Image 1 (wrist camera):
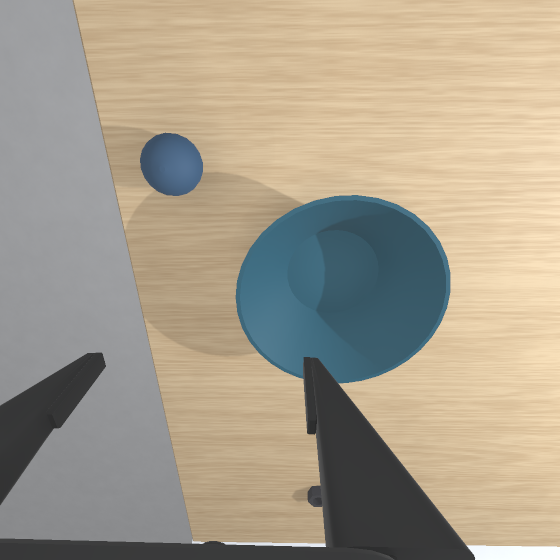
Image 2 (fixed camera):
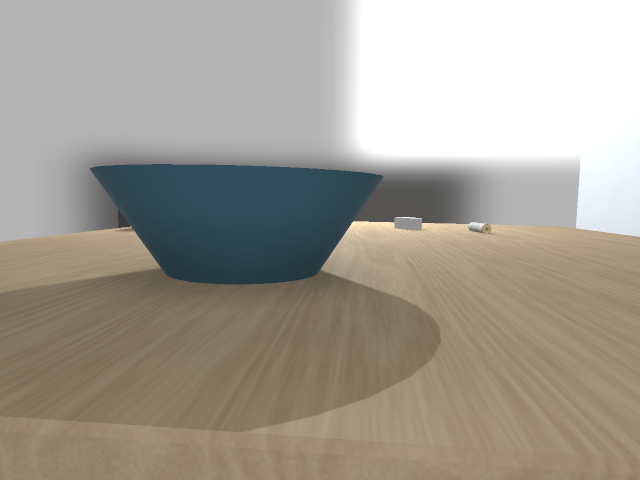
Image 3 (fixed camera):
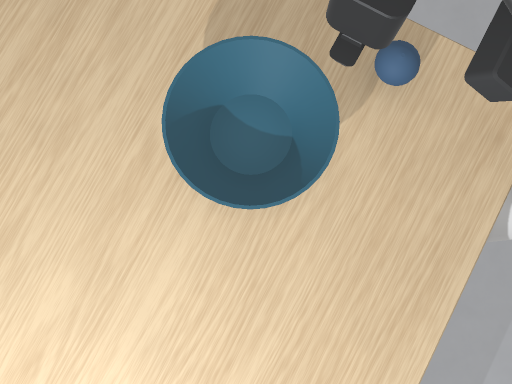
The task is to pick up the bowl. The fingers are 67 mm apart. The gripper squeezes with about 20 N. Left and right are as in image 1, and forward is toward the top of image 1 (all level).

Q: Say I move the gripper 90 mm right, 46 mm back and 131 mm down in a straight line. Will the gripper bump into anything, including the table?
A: No
